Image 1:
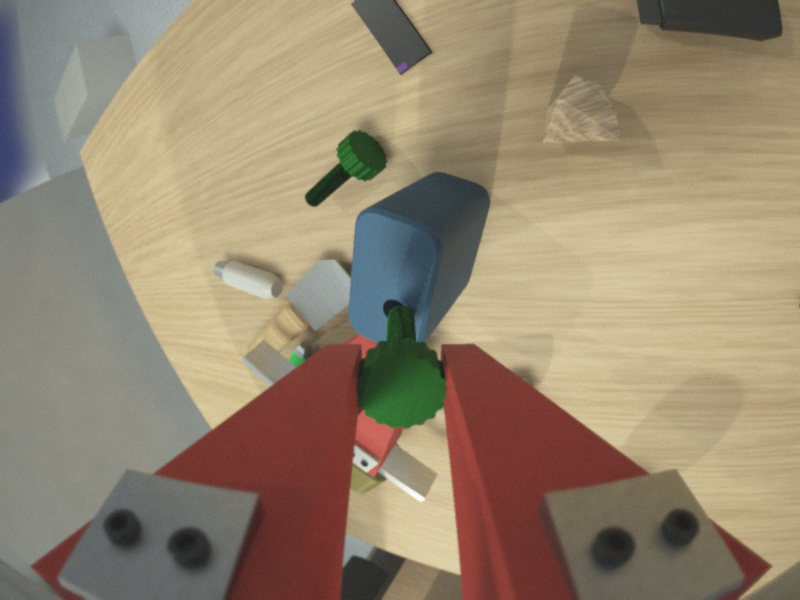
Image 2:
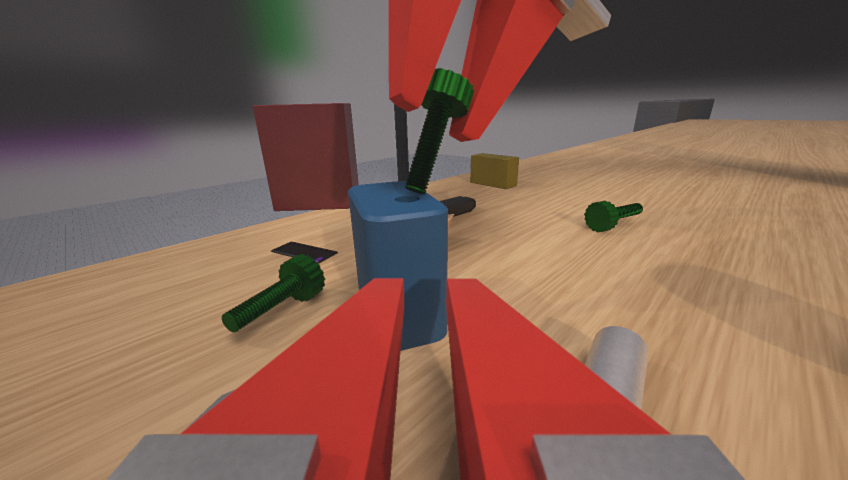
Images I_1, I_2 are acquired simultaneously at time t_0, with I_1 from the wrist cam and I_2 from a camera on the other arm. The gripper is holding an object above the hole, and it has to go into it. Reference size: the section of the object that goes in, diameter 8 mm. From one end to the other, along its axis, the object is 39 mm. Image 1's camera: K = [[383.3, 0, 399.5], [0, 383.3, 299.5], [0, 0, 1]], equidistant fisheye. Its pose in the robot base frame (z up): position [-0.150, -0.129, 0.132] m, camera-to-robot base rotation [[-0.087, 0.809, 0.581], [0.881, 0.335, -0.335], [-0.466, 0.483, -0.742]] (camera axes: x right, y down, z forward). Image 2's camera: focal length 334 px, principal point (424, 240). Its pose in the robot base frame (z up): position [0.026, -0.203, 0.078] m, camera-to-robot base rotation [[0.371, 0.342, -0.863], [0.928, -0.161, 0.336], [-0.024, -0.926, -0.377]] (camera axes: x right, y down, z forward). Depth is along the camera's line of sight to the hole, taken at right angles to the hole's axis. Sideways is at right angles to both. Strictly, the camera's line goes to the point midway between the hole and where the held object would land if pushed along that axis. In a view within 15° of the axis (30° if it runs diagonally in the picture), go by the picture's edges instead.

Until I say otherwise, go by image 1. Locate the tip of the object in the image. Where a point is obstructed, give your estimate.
(401, 317)
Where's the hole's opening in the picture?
(395, 311)
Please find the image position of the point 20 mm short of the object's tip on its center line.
(401, 350)
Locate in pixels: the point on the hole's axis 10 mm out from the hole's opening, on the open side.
(378, 329)
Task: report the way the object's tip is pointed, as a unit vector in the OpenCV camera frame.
[0.00, -0.37, 0.93]
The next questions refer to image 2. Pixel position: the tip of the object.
(414, 190)
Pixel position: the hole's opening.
(407, 199)
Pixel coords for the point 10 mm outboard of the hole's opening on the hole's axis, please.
(406, 169)
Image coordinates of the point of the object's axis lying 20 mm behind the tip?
(431, 135)
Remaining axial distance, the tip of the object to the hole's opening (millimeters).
2.3 mm
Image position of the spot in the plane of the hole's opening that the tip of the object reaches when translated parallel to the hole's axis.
(415, 197)
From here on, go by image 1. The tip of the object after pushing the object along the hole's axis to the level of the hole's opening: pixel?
(404, 313)
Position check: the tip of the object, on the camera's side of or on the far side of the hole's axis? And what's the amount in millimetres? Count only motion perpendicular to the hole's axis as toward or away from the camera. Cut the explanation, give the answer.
2.3 mm to the camera's side
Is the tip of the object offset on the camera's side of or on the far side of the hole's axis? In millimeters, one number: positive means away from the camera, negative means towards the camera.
-2.3
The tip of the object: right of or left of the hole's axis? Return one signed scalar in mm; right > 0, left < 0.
2.4
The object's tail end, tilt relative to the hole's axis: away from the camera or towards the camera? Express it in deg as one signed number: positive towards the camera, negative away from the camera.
26
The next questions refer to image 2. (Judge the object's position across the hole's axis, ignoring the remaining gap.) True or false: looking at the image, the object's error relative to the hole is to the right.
True
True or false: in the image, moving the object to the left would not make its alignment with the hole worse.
True
